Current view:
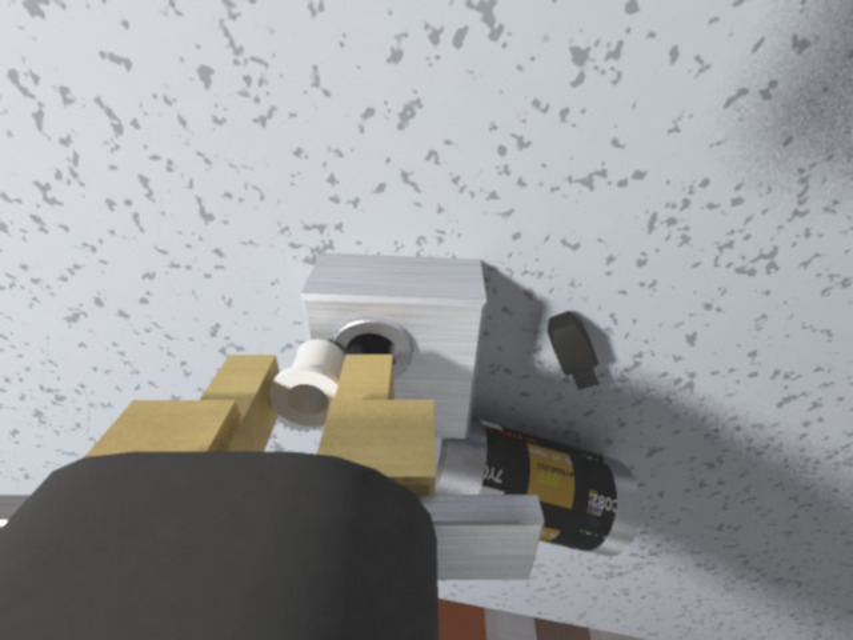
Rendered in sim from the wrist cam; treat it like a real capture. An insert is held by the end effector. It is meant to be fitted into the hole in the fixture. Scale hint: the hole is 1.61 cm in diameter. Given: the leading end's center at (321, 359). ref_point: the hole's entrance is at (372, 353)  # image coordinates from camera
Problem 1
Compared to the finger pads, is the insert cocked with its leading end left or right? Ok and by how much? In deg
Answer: 0°

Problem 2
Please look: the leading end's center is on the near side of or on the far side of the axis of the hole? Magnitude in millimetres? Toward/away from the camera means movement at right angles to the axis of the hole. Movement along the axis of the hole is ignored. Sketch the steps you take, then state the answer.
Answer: Leading end at (321, 359), hole at (372, 353)
Gap along the axis ≈ 2.0 mm
Pushed straight in, it lands at (322, 355)
Its miss has a component of 14.0 px to the far side
Scale that way ≈ 2.4 px/mm
Offset = 14.0 / 2.4 = 5.8 mm
Answer: far side, 5.8 mm

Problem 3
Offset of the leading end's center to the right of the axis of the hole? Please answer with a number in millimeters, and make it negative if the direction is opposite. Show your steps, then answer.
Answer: Leading end at (321, 359), hole at (372, 353)
Gap along the axis ≈ 2.0 mm
Pushed straight in, it lands at (322, 355)
Its miss has a component of 47.2 px left
Scale that way ≈ 3.28 px/mm
Offset = 47.2 / 3.28 = 14.4 mm
Answer: -14.4
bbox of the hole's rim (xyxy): [345, 332, 397, 372]
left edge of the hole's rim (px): (346, 346)
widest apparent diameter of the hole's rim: 53 px
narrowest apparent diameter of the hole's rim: 39 px
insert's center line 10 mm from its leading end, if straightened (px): (312, 382)
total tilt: 5°
